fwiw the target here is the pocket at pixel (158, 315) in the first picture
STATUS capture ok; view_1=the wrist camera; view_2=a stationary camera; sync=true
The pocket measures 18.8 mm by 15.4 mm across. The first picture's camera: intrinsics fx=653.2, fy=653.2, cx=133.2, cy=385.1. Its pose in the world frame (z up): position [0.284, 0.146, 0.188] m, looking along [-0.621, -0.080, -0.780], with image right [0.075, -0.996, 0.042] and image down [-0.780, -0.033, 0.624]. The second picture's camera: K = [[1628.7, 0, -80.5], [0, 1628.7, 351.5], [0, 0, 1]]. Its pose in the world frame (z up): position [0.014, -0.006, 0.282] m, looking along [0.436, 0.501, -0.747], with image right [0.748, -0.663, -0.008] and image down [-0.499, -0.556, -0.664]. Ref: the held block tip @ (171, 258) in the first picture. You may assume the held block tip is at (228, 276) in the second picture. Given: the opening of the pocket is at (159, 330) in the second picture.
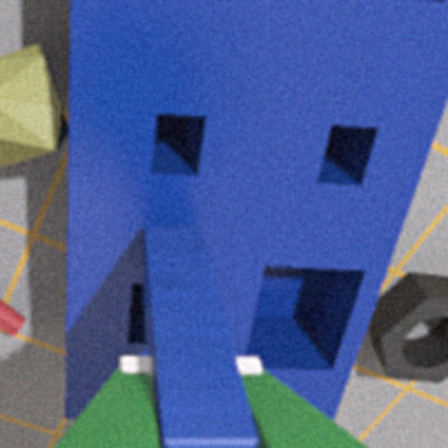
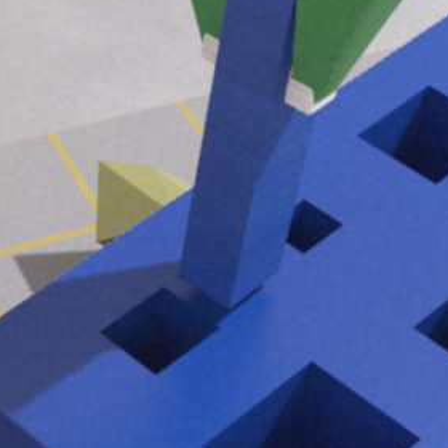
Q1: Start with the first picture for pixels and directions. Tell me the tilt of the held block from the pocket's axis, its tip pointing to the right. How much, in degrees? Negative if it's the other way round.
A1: 1

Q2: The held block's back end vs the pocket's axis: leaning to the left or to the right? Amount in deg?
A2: 1 deg left

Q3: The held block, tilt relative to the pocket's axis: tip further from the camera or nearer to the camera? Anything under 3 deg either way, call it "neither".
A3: Further

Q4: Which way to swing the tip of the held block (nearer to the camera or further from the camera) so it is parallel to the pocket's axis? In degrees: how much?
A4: 4 deg nearer

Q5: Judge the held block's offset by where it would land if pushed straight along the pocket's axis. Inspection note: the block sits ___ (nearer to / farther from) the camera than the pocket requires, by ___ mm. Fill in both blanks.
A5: Nearer to, 17.7 mm

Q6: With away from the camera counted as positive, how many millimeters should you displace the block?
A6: 17.7 mm

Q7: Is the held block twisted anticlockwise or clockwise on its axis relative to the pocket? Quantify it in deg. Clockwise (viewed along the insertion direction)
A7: 3 deg anticlockwise
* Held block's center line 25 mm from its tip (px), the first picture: (178, 307)
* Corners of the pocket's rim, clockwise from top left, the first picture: (131, 282), (192, 285), (183, 345), (126, 343)
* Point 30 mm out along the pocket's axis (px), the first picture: (167, 387)
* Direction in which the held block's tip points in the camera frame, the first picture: [-0.02, -0.57, 0.82]
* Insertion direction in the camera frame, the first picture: [-0.04, -0.62, 0.78]
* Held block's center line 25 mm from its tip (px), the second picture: (248, 178)
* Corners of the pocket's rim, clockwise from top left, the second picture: (98, 332), (163, 286), (220, 327), (155, 375)
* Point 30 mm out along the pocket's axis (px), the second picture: (176, 220)
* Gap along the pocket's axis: 3.4 mm
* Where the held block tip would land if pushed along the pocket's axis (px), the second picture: (225, 287)
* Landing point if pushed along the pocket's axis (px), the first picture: (169, 251)

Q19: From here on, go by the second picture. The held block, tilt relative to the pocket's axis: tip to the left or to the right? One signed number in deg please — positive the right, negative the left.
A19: -1
